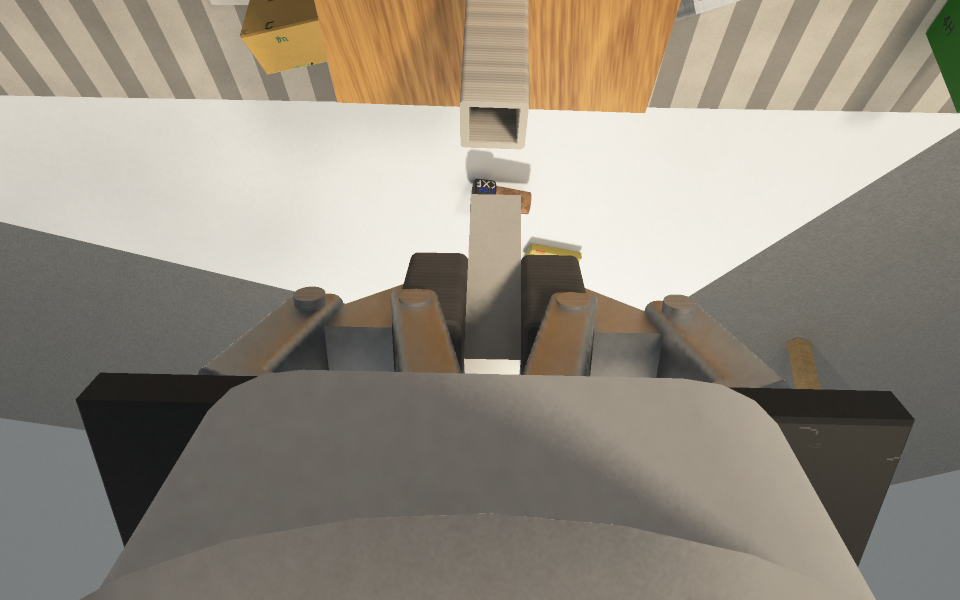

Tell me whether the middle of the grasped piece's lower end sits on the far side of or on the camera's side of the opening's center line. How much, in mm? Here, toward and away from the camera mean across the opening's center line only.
2.9 mm to the far side
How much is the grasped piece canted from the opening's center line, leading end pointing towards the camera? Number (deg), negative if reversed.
0
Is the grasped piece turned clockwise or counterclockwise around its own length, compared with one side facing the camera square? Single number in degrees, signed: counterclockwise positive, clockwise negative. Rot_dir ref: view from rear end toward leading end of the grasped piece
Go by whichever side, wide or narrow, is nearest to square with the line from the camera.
0
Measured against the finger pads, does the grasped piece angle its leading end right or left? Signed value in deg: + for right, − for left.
0
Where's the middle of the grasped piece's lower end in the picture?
[495, 209]
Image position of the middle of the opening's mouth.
[493, 126]
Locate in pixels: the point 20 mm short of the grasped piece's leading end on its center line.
[493, 306]
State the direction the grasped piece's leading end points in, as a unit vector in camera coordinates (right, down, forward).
[0.03, -0.88, 0.48]
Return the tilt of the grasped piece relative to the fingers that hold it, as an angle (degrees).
33
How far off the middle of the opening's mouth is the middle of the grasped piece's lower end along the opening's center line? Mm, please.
17.3 mm
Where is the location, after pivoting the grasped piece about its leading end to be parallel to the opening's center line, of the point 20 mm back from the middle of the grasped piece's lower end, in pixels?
[493, 306]
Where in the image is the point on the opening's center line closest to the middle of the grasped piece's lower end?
[491, 199]
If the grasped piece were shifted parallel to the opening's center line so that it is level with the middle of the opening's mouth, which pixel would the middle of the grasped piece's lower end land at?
[497, 136]
